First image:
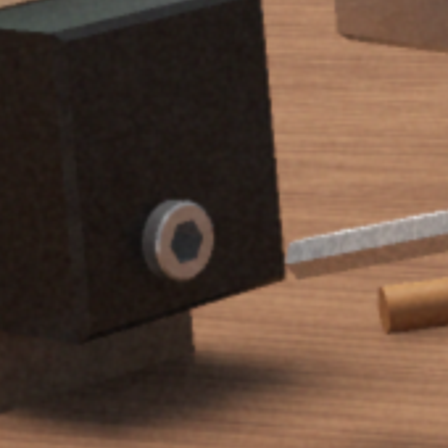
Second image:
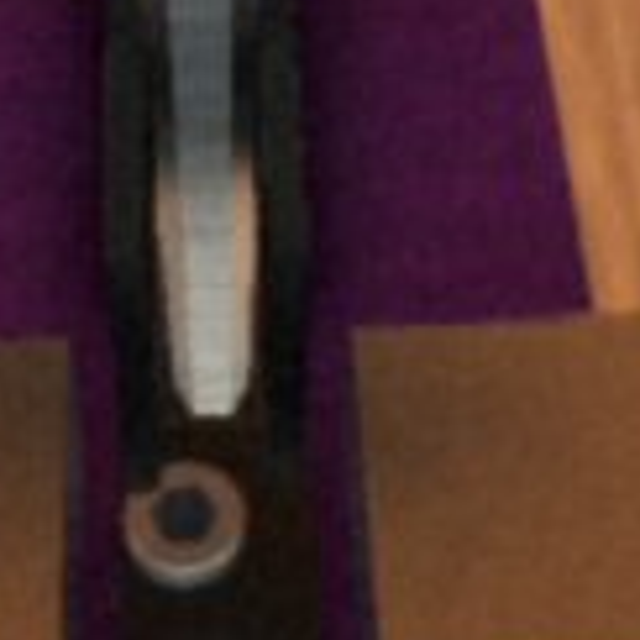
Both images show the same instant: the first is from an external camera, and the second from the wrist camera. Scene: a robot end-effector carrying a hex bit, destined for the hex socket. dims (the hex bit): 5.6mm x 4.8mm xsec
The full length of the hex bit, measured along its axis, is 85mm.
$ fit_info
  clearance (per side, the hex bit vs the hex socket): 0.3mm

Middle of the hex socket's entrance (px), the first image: x=186, y=241
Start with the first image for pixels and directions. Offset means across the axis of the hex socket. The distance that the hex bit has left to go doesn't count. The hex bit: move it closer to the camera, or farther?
Farther
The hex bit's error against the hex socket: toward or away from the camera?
Toward
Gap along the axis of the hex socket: 24.2 mm
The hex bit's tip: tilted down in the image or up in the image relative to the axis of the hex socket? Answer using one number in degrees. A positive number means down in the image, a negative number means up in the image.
13
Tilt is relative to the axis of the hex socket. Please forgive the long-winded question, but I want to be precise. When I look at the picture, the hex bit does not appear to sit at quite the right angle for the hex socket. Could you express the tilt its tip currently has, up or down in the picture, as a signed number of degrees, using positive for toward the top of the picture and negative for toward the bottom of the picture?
-13°
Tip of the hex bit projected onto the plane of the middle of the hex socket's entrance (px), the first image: x=171, y=241
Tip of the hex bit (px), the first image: x=299, y=259
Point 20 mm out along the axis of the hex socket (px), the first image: x=291, y=257
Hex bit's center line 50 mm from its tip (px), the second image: x=203, y=140
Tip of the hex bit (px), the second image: x=211, y=385
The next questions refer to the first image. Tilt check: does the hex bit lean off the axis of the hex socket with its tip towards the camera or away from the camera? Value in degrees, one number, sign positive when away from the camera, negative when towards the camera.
4
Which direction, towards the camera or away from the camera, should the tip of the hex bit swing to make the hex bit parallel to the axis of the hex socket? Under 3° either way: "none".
Towards
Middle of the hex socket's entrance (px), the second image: x=184, y=514
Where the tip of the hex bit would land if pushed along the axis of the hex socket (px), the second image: x=215, y=521
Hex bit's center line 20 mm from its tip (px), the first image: x=404, y=239
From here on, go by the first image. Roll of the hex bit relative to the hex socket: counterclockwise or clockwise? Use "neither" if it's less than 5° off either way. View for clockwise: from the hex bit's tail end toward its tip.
neither
